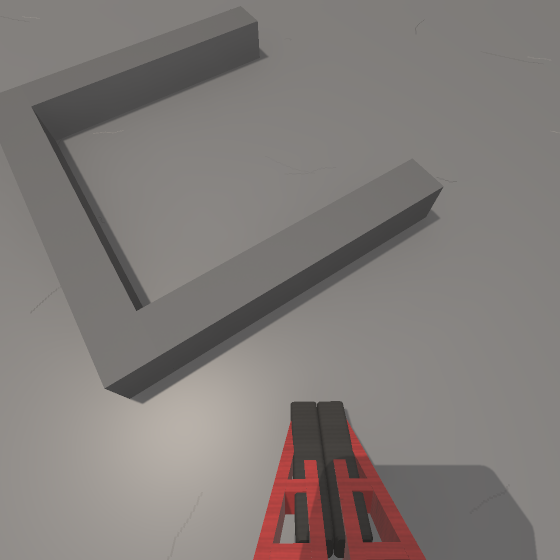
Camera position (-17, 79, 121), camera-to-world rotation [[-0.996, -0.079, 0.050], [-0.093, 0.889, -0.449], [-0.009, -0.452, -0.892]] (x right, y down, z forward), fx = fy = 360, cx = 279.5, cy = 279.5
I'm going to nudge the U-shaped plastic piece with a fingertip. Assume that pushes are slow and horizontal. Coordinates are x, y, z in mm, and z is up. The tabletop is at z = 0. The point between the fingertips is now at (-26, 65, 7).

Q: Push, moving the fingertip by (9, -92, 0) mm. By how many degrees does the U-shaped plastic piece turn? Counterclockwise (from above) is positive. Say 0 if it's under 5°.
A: 21

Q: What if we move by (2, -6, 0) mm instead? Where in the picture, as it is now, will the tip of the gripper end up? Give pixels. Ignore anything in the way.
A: (310, 389)

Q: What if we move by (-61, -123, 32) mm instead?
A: (505, 60)
